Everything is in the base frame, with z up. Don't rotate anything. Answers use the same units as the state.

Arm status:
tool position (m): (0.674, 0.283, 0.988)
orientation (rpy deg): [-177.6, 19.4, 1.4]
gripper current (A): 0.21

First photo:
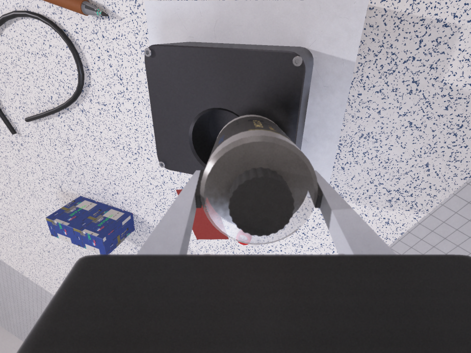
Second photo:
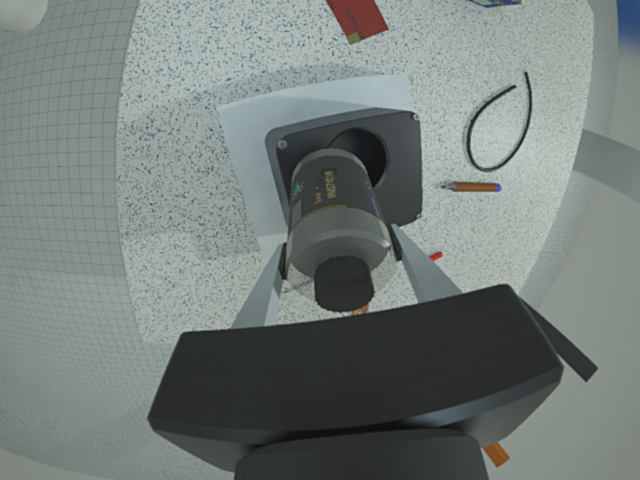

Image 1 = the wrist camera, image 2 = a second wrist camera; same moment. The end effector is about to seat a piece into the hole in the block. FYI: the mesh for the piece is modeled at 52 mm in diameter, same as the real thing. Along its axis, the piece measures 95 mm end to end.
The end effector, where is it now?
(0.674, 0.283, 0.988)
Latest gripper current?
0.21 A
